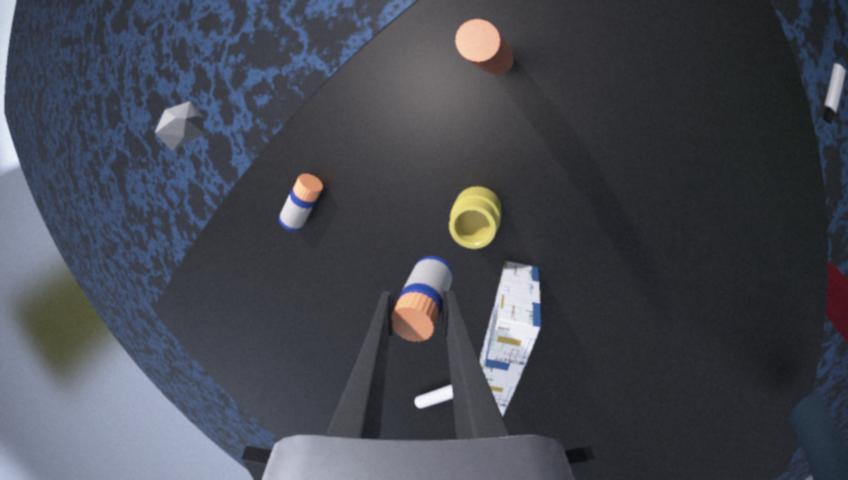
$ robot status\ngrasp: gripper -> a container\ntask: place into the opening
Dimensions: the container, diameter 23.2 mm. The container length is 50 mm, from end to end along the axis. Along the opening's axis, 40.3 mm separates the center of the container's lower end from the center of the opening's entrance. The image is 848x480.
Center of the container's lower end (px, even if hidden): (434, 271)
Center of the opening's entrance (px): (472, 227)
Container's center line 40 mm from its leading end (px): (416, 312)
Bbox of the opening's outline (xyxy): [454, 211, 490, 243]
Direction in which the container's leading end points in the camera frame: [0.25, -0.45, 0.86]
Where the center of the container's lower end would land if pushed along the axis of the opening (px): (447, 241)

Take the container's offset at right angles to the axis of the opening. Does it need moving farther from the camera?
No.

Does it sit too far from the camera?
Yes.

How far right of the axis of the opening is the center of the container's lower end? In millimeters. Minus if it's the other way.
-12.9

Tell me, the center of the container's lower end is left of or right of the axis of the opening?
Left

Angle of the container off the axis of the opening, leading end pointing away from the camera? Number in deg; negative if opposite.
0.0

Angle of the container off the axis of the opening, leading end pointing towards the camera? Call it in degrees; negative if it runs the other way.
0.0
